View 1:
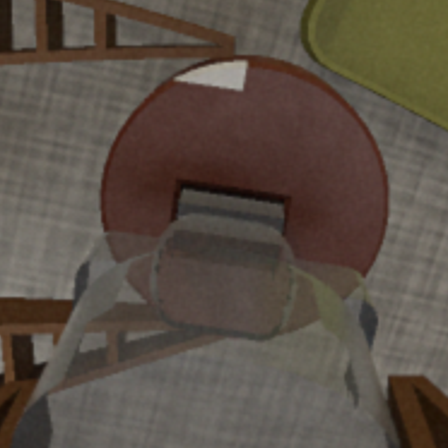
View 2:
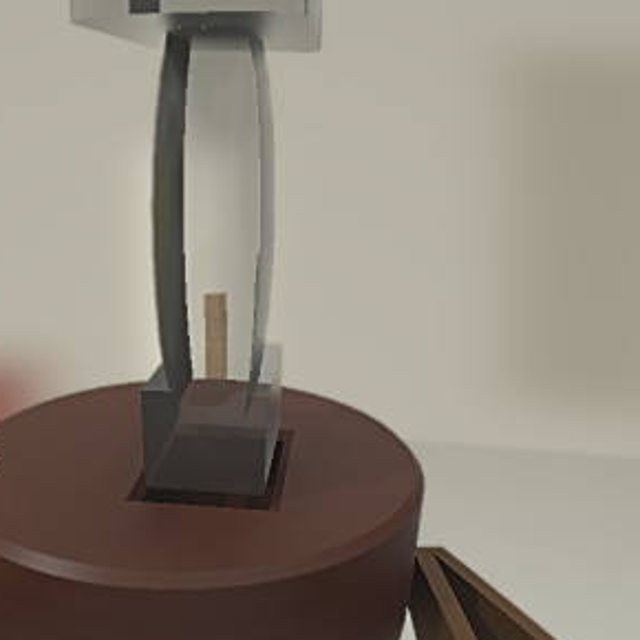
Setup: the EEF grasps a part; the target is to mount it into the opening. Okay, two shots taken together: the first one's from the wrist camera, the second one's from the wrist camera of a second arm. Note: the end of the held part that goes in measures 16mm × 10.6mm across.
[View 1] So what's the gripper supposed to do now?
It's lined up and straight, so push it straight in.
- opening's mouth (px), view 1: (227, 226)
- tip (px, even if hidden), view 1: (227, 227)
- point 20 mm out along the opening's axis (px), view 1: (225, 263)
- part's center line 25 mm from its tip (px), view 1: (224, 275)
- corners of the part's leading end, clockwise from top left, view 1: (185, 190), (279, 205), (268, 263), (176, 249)
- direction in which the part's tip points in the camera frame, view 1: [0.02, -0.43, 0.90]
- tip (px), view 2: (218, 456)
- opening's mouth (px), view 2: (217, 461)
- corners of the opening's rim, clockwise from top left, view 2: (176, 426), (284, 432), (268, 505), (138, 496)
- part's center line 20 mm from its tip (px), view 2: (218, 248)
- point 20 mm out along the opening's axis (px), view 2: (217, 253)
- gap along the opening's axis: 0.5 mm
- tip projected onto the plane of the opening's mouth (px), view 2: (218, 461)
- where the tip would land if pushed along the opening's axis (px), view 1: (227, 226)
